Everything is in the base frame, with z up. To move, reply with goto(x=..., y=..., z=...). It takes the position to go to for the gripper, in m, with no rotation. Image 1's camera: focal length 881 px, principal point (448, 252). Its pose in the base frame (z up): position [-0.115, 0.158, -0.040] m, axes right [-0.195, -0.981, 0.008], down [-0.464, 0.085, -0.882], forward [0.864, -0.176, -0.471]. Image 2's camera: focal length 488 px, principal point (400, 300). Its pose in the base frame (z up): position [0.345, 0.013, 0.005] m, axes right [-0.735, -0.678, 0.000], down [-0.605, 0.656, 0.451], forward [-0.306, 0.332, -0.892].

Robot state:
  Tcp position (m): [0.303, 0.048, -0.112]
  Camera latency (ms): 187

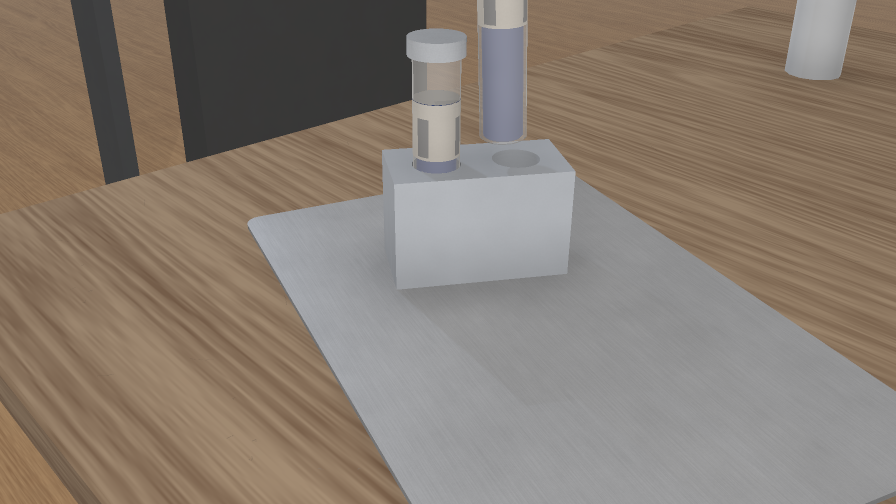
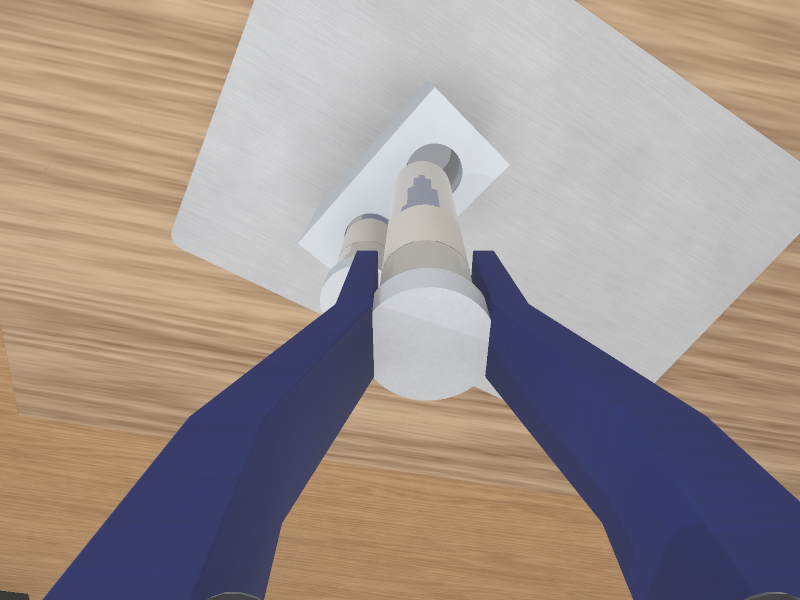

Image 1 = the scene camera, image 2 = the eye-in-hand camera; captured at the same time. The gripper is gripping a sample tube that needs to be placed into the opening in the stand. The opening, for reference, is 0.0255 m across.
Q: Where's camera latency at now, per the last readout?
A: 187 ms

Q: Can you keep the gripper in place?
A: goto(x=0.303, y=0.048, z=-0.112)
